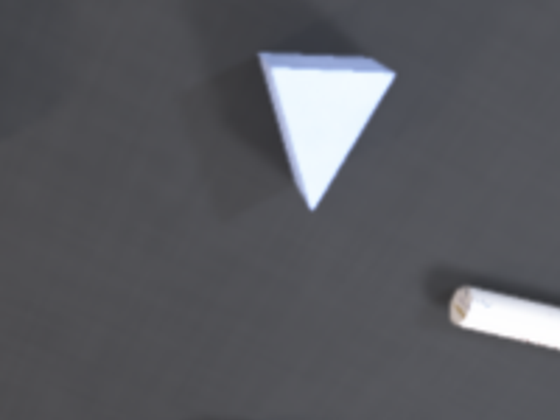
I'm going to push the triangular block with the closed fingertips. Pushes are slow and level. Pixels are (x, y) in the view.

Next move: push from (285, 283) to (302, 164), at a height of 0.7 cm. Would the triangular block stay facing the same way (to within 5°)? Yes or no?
Yes
